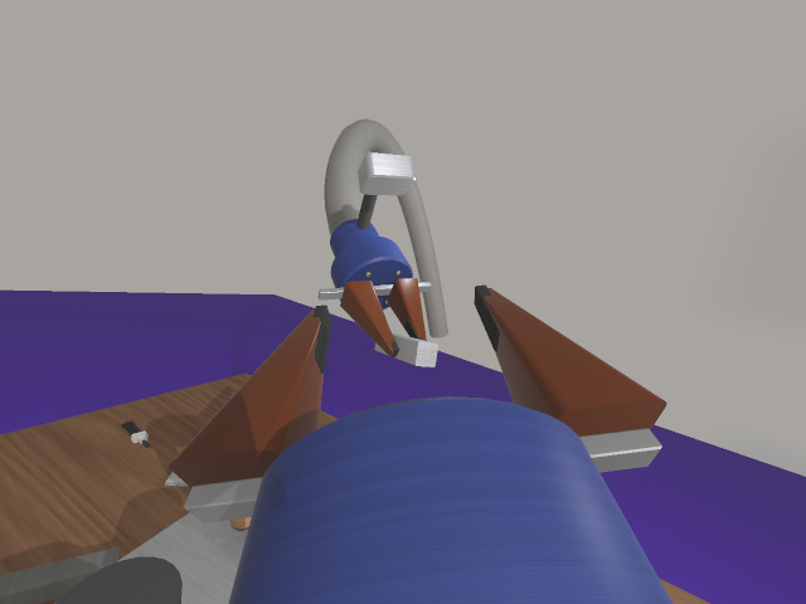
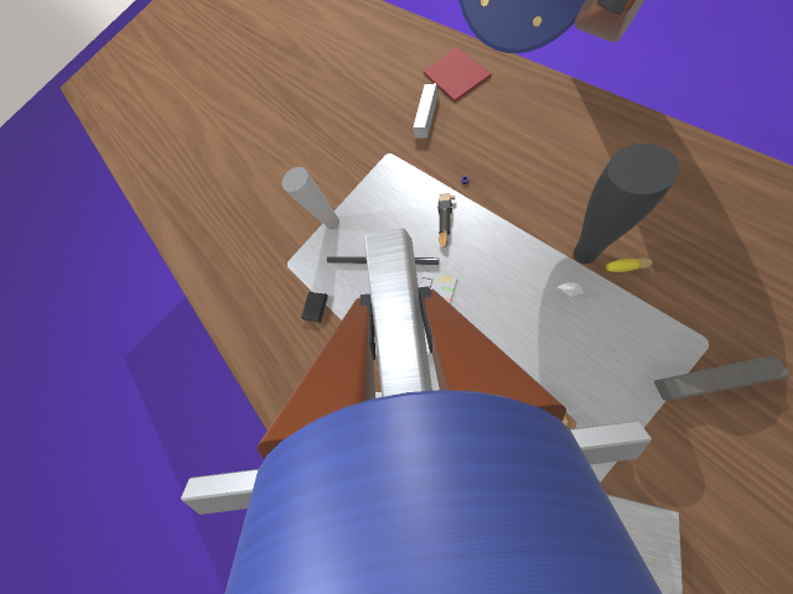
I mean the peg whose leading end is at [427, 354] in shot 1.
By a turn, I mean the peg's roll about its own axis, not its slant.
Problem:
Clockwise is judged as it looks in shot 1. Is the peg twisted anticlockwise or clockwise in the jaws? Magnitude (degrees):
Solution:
Clockwise, 14°
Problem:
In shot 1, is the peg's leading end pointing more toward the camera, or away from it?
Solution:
Toward
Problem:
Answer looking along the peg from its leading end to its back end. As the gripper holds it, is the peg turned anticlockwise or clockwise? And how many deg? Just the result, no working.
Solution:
Clockwise, 14°
